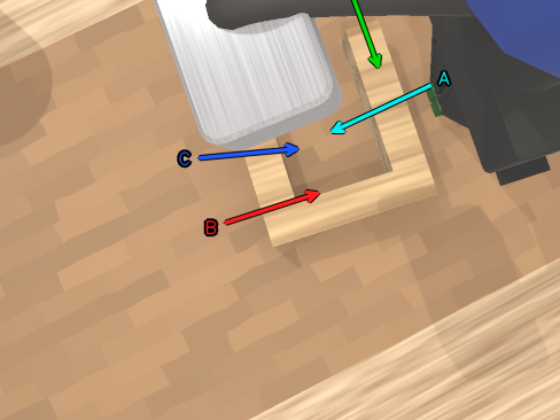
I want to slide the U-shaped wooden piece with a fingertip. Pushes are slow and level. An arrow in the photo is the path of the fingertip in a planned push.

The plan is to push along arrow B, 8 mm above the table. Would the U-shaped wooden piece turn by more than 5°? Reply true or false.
true
